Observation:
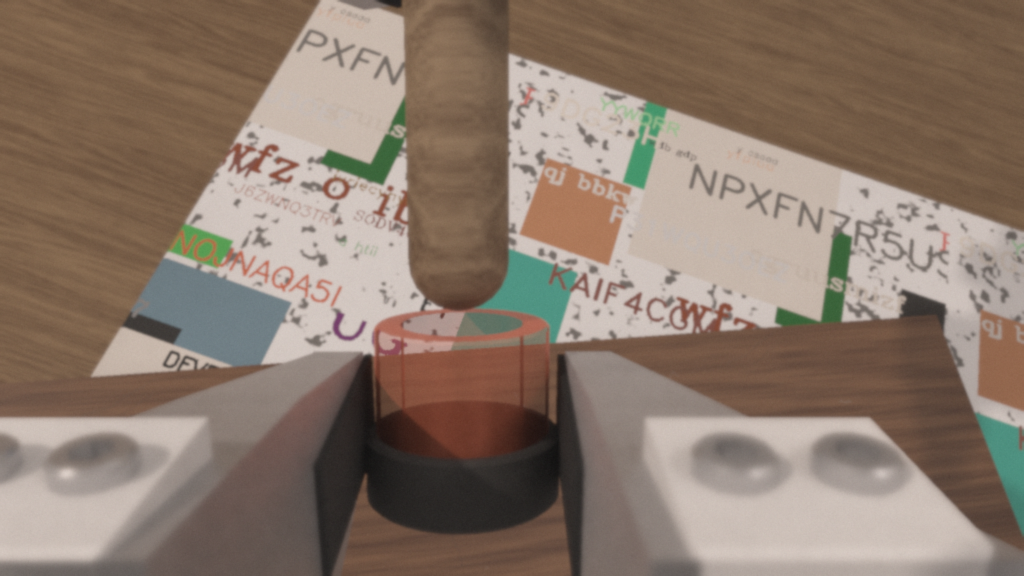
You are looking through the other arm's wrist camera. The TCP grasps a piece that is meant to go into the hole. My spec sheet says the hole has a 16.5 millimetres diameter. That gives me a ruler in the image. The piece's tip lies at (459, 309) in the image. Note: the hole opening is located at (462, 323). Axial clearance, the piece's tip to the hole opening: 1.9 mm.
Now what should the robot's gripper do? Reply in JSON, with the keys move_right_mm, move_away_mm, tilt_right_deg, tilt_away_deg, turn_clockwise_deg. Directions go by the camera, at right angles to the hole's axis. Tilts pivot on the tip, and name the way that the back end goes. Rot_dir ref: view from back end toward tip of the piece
{"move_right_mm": 0.4, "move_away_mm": -0.4, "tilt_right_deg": 0, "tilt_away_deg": 0, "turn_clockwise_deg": 0}

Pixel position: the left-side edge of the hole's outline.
(400, 324)

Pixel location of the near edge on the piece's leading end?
(459, 310)

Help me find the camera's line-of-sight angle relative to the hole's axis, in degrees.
78.8

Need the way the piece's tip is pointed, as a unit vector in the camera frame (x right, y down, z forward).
[0.00, 0.99, 0.15]

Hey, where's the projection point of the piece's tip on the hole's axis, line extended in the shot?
(462, 309)

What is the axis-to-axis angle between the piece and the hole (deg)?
0.0
